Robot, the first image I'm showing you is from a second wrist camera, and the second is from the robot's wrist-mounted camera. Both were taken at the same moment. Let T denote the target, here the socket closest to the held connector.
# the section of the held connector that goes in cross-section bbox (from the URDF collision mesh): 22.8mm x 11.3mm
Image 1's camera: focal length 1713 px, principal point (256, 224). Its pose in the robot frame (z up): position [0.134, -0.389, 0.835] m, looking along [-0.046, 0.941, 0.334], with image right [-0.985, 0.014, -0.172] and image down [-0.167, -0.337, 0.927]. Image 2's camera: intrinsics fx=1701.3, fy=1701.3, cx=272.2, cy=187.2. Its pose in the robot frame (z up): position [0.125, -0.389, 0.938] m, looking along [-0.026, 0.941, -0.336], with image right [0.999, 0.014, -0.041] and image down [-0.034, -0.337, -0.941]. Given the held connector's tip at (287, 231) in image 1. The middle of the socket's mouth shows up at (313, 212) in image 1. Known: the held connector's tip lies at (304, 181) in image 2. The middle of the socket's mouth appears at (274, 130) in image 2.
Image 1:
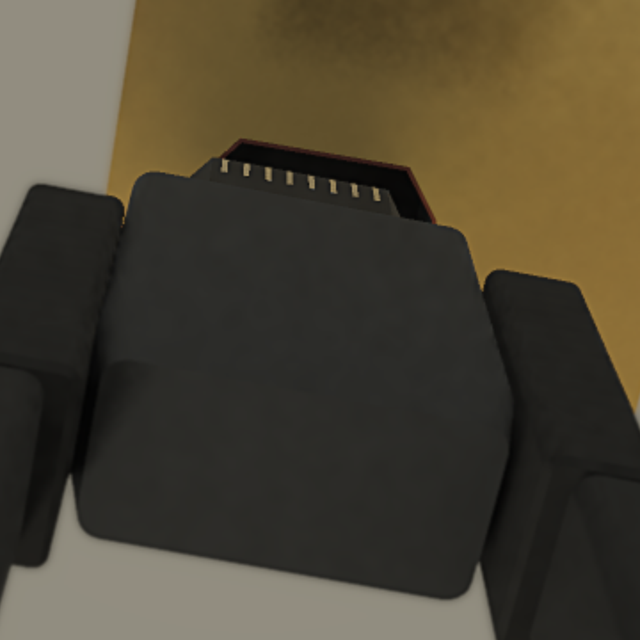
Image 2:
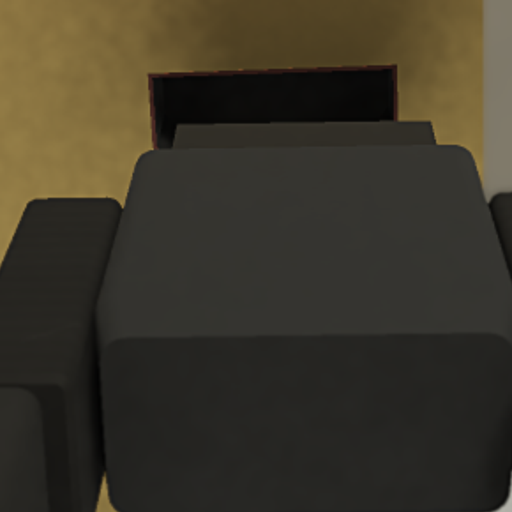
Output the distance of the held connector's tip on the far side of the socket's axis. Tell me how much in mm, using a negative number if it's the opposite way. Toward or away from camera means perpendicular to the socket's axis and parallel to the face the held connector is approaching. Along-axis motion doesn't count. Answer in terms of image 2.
1
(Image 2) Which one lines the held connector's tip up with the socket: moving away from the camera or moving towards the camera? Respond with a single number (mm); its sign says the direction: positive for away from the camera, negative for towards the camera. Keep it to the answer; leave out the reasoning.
-1
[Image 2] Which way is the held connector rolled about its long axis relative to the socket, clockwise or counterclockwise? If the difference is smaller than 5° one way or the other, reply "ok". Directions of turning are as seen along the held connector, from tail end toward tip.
ok
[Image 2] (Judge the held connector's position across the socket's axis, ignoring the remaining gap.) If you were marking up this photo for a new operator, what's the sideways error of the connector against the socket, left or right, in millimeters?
Right, 3 mm
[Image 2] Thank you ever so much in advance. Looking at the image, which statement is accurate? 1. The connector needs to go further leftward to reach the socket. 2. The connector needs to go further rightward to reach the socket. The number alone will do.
1
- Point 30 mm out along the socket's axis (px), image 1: (319, 336)
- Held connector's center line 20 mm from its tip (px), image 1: (288, 316)
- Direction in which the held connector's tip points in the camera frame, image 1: [0.01, -0.34, 0.94]
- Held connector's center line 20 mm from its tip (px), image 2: (305, 264)
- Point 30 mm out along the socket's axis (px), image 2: (270, 245)
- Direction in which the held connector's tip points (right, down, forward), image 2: [0.01, -0.34, 0.94]
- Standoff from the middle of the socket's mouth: 11 mm
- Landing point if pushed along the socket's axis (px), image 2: (304, 144)
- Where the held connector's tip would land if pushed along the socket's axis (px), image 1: (287, 193)
